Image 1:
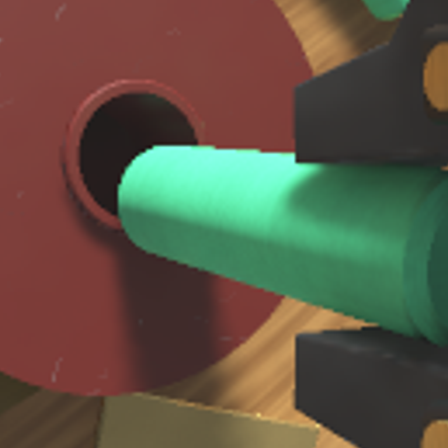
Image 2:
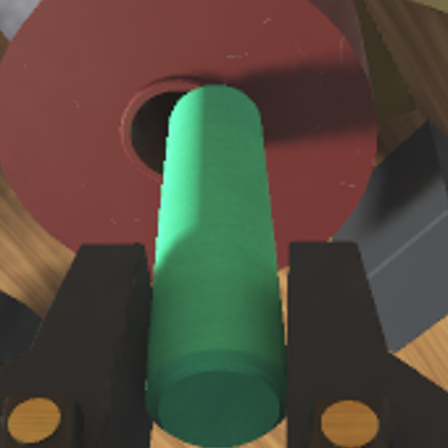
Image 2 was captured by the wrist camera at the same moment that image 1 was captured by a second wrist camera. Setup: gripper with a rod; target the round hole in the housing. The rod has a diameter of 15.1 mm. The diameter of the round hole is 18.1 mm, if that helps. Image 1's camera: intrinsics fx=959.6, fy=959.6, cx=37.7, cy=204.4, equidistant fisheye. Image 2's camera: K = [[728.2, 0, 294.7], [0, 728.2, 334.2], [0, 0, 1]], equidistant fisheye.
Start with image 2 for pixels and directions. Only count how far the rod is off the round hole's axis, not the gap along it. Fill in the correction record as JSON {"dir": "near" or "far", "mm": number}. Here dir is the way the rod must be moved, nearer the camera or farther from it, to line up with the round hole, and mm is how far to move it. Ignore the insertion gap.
{"dir": "far", "mm": 4}
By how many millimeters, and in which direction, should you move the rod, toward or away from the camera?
4 mm away from the camera
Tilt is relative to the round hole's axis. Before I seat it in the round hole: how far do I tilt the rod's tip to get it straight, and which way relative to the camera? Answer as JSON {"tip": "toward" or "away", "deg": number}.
{"tip": "toward", "deg": 4}
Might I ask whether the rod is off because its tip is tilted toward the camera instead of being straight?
No
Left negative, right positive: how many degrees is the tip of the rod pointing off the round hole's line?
-4°
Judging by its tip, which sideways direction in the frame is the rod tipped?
Left
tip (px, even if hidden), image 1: (164, 199)
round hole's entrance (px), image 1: (140, 156)
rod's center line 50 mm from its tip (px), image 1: (393, 245)
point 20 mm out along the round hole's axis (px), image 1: (201, 149)
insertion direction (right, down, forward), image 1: [-0.26, 0.00, 0.96]
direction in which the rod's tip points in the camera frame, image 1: [-0.31, -0.09, 0.95]
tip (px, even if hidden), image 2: (215, 122)
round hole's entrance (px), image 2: (182, 136)
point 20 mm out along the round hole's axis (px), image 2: (166, 206)
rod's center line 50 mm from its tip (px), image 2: (217, 330)
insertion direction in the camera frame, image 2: [0.00, -0.73, 0.68]
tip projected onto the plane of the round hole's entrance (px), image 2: (215, 120)
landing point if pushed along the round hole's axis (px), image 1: (162, 199)
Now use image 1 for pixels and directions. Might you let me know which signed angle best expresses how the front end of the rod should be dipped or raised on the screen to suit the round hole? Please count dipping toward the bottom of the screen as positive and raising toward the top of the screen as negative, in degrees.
+5°
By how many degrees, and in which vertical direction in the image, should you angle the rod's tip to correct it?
5° down
